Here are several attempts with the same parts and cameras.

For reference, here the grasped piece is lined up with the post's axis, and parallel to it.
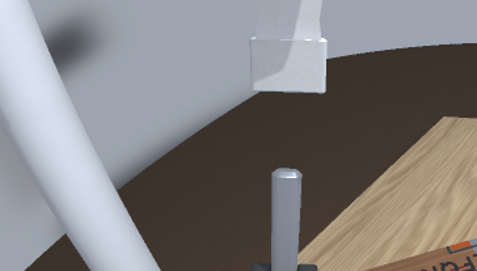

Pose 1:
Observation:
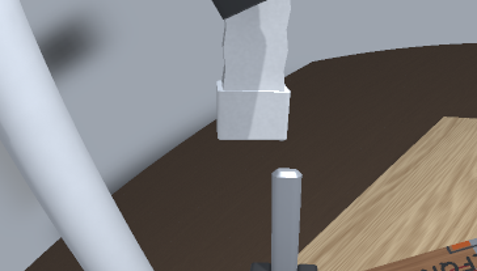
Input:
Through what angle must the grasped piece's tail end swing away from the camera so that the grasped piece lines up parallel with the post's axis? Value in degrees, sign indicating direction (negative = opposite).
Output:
1.2

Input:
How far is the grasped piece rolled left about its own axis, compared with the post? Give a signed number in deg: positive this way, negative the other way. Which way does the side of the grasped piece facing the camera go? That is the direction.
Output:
-9.9

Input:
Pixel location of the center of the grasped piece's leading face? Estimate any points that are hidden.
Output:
[250, 131]

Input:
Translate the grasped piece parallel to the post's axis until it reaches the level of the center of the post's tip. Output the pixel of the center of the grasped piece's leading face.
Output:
[251, 167]

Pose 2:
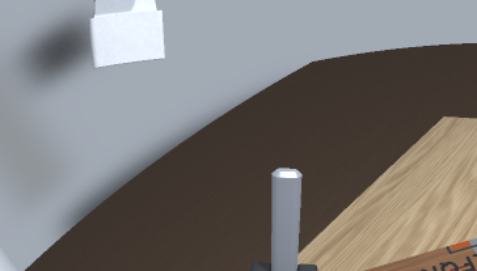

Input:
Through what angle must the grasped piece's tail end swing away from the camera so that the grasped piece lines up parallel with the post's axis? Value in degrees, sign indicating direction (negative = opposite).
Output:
-5.0

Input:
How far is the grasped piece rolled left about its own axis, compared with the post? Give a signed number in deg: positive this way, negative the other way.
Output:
-27.1

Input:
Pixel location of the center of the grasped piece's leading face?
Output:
[127, 63]

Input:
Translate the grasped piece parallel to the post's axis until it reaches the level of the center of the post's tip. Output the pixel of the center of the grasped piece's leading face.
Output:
[143, 173]

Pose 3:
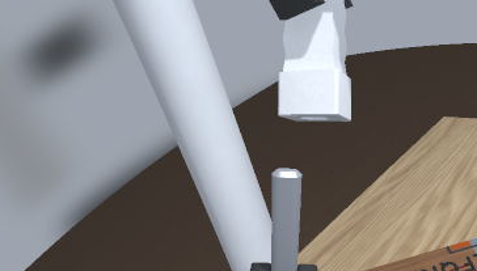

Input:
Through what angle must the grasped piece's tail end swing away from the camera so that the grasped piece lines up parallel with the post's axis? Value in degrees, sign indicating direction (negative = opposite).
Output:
-21.5

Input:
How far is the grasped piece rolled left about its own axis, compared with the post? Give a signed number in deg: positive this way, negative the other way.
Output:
24.0

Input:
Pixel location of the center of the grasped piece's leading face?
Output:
[315, 118]

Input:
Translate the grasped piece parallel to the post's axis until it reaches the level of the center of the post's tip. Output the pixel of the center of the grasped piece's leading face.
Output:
[313, 158]

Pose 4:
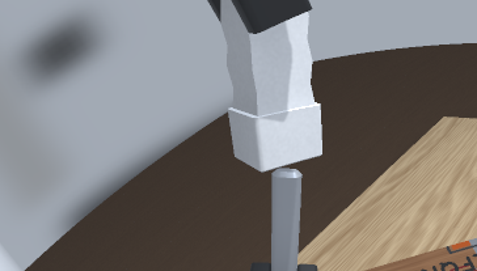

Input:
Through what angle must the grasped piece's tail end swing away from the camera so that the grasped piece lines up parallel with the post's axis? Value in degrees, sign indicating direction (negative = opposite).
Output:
0.7

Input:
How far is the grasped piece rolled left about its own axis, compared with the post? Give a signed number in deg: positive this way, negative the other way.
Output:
-32.9

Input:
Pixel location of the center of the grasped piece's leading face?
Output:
[278, 155]

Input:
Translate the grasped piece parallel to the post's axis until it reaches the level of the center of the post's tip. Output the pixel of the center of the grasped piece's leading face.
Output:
[277, 183]

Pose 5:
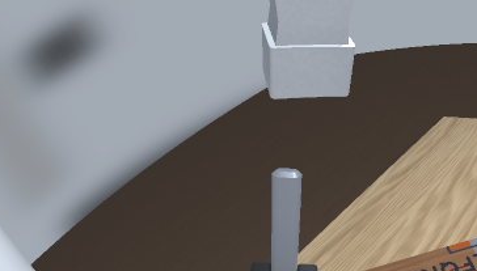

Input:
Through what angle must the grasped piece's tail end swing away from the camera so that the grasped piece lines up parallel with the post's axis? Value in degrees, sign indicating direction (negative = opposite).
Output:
21.1

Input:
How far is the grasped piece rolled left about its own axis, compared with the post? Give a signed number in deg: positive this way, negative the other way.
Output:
-10.0

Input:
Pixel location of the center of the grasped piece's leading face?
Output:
[304, 82]

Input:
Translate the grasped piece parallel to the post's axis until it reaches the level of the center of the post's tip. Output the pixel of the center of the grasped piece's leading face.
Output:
[301, 182]

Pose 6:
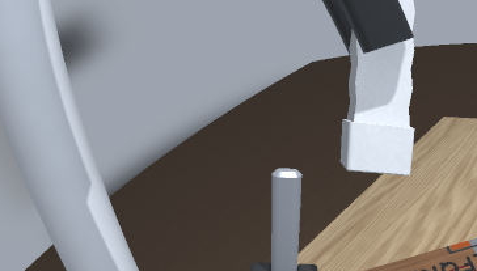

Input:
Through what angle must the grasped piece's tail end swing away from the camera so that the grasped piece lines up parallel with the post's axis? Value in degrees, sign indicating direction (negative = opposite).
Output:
-11.9

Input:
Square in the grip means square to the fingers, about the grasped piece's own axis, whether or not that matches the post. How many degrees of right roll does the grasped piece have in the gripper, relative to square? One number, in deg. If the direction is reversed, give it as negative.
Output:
0.0

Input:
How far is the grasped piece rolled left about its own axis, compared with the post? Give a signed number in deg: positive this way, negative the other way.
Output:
0.0

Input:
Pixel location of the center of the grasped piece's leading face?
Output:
[373, 168]

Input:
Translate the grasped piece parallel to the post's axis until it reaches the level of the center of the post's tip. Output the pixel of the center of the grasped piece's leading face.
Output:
[373, 173]

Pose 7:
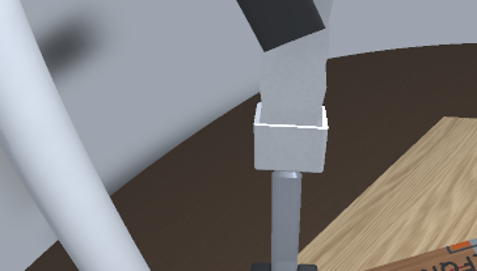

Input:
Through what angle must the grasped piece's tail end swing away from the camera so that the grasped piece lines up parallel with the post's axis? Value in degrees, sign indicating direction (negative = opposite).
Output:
10.8

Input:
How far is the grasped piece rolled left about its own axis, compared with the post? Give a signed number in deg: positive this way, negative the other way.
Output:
0.0

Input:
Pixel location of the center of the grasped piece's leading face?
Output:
[288, 157]

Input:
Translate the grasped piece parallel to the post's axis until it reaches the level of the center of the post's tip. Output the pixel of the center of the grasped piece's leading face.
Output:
[288, 172]
